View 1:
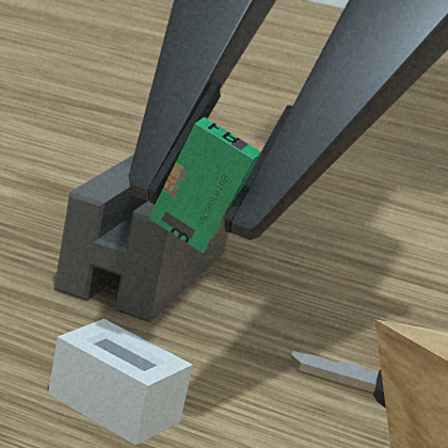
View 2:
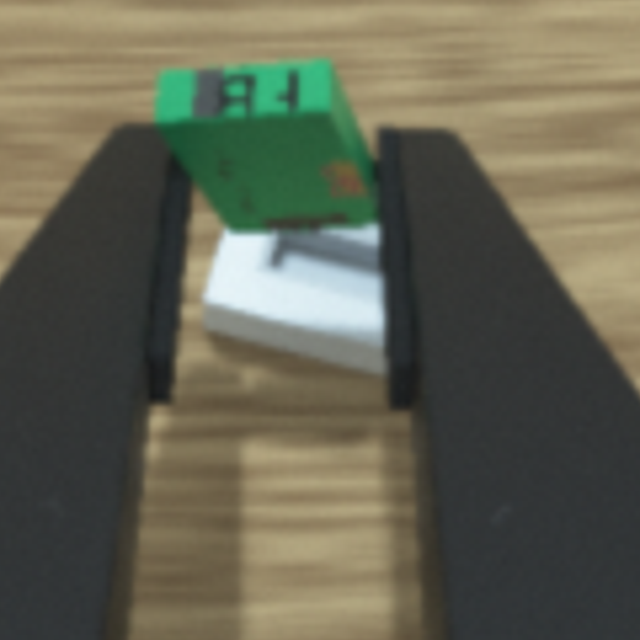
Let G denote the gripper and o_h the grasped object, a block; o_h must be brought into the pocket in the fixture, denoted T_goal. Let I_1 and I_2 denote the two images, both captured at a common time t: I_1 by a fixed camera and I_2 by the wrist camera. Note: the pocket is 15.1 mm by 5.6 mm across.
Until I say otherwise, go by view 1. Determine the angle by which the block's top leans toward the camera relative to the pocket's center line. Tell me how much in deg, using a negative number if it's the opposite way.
12
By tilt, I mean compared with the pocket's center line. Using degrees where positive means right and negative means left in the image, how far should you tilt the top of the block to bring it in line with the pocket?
-13°
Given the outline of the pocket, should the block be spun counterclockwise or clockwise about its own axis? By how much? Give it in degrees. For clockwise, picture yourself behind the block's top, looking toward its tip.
clockwise, 14°
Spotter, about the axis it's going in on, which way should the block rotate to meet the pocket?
Clockwise
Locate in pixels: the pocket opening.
(124, 350)
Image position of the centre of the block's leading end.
(179, 232)
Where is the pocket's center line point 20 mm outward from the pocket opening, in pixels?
(140, 271)
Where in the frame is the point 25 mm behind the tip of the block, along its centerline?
(227, 139)
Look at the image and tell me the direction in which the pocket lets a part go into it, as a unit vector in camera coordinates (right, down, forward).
[-0.14, 0.91, 0.39]
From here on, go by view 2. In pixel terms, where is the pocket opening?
(342, 259)
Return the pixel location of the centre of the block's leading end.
(307, 208)
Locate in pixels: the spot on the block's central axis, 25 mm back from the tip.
(242, 92)
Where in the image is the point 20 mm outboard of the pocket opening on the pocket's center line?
(362, 211)
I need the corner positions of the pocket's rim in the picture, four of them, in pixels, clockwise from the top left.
(282, 217), (415, 252), (403, 300), (269, 265)
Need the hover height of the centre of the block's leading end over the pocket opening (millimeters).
30.6 mm
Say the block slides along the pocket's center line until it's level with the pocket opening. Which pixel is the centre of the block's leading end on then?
(285, 283)
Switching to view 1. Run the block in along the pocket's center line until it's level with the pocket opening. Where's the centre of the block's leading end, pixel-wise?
(154, 355)
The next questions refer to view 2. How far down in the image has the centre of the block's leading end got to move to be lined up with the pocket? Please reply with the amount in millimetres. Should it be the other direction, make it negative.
-2.8
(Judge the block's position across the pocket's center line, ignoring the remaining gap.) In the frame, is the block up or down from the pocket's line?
It's down from the line in the frame.
